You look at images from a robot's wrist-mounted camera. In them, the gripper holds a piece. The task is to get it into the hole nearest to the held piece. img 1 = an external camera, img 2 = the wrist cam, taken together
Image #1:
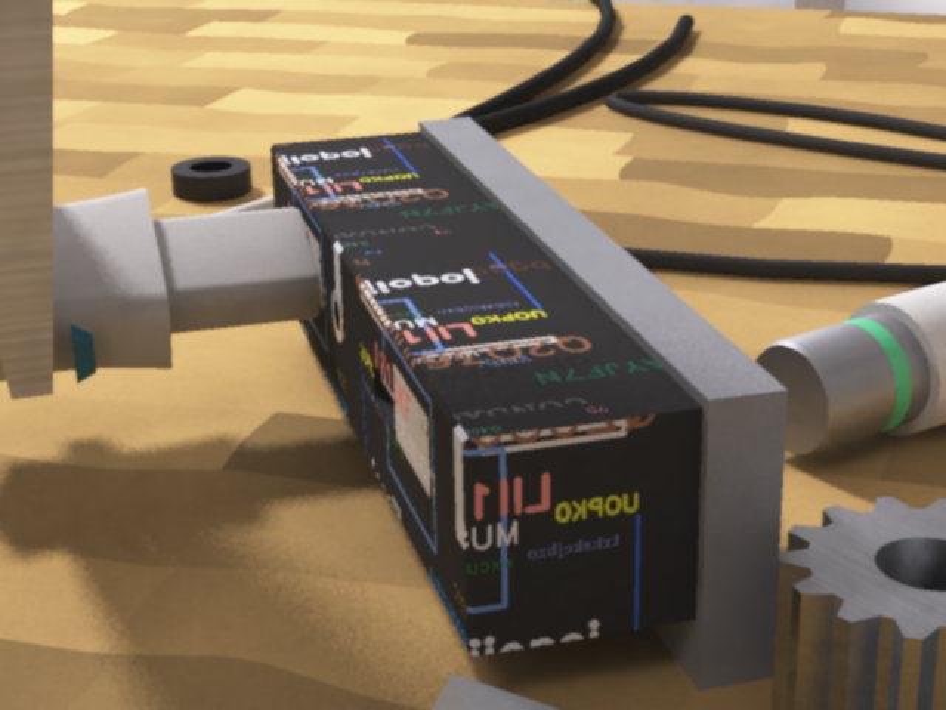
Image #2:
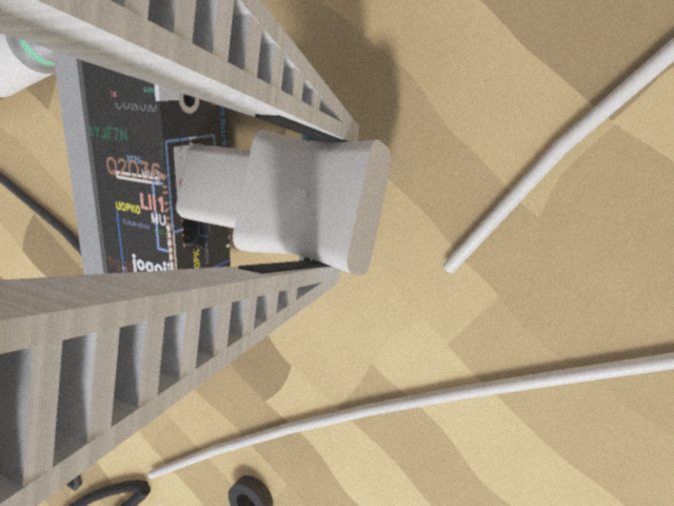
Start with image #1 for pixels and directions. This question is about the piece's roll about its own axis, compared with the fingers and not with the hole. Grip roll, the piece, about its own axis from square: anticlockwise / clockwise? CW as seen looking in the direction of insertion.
clockwise
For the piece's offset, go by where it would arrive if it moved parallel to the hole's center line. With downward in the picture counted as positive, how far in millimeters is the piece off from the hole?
+1.5 mm
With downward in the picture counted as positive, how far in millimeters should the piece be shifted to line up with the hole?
-1.5 mm
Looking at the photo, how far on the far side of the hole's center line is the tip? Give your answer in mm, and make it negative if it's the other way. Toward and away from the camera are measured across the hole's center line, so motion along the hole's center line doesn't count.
-8.6
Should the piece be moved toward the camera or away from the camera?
away from the camera
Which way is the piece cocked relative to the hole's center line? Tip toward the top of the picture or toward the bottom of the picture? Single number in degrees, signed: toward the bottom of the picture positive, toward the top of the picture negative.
0
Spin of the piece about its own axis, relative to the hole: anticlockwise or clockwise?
clockwise
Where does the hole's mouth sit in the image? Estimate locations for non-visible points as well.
[300, 252]
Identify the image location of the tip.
[308, 261]
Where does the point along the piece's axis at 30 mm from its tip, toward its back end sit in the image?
[114, 281]
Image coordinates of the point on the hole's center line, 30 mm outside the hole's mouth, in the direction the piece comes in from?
[111, 271]
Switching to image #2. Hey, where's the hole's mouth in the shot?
[196, 210]
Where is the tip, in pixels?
[191, 181]
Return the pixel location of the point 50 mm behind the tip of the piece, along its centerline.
[349, 206]
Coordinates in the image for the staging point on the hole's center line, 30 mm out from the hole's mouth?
[282, 226]
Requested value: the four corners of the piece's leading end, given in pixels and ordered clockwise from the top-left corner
[189, 143], [208, 151], [193, 218], [174, 213]
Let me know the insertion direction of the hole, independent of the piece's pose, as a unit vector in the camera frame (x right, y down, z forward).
[-0.89, -0.18, 0.43]
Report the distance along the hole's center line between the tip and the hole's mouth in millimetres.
0.2 mm
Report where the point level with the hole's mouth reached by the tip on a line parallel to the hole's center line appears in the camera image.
[191, 181]
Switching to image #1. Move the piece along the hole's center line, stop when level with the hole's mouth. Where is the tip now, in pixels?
[309, 261]
